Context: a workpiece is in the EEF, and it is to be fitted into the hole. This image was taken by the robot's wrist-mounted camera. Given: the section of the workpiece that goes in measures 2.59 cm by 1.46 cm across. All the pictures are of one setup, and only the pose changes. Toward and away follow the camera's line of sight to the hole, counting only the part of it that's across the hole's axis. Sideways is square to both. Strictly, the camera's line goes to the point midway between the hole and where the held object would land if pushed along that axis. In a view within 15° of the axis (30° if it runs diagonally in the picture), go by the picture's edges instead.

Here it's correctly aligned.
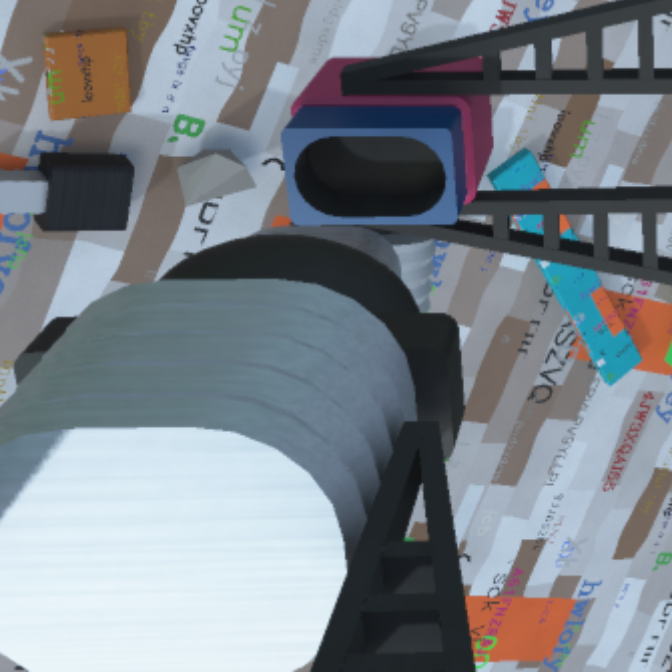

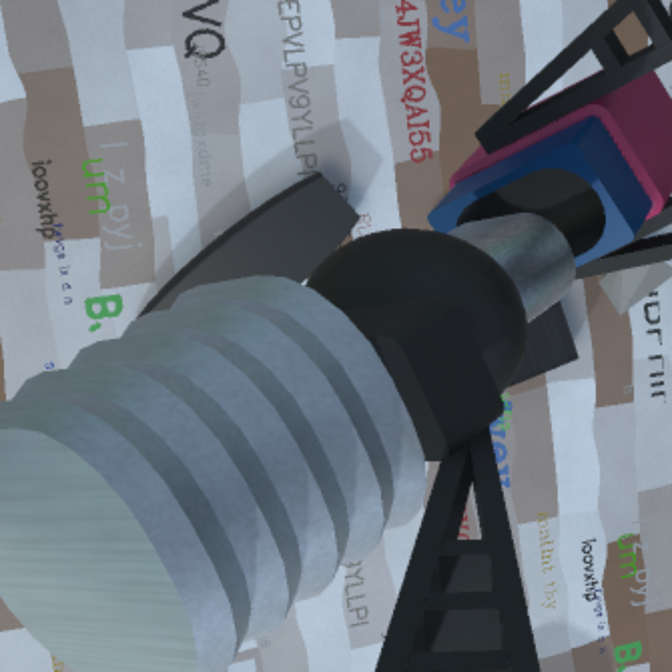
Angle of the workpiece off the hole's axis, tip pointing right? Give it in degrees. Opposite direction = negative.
15
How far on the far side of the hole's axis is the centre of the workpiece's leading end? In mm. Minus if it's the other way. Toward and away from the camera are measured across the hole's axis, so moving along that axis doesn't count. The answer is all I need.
-2.2
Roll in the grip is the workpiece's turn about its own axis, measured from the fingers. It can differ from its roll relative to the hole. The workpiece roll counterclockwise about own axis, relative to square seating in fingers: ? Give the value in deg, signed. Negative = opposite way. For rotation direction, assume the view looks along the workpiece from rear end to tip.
25
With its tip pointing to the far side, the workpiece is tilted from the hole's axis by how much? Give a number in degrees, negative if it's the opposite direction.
-16
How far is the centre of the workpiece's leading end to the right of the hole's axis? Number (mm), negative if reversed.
1.1
